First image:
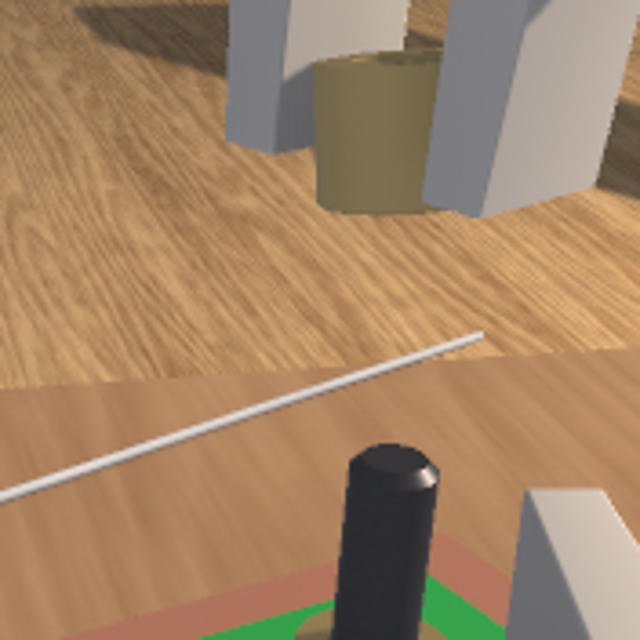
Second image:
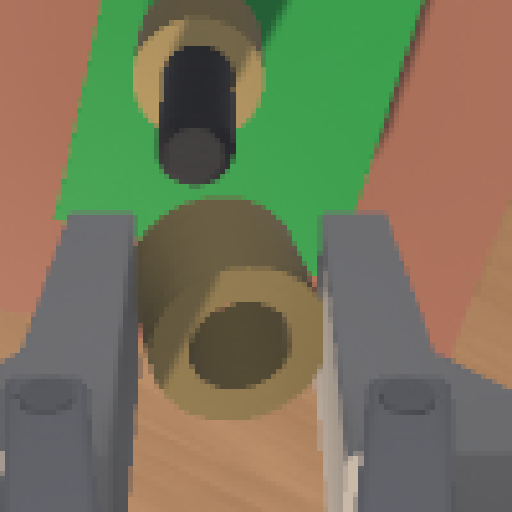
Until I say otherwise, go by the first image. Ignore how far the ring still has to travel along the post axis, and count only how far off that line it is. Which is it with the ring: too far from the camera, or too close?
Too far from the camera, 1.5 mm.
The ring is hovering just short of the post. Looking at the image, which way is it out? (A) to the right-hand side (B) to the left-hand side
B
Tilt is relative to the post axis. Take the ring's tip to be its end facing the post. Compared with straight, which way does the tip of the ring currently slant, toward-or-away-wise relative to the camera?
Toward the camera
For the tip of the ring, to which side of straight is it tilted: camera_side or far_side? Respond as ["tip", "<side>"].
["tip", "camera_side"]
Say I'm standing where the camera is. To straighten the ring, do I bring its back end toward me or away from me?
Toward
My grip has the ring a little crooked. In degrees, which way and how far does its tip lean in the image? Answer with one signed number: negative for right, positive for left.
-8°
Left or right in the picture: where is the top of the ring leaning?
Left
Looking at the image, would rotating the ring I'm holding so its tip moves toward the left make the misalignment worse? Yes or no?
No
